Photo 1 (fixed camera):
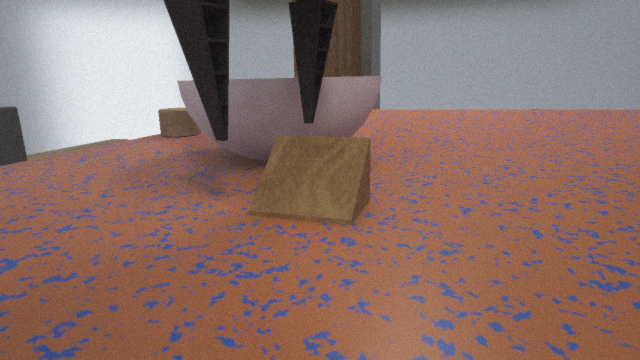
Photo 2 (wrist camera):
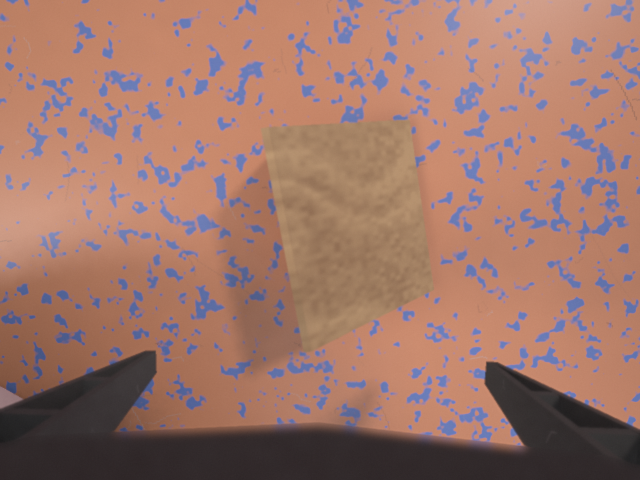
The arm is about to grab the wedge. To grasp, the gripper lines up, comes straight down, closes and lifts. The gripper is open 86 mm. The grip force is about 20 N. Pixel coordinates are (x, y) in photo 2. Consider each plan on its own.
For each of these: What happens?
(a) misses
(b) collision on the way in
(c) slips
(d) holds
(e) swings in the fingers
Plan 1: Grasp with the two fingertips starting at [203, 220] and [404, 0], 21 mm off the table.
c
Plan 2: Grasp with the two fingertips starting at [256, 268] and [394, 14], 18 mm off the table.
c
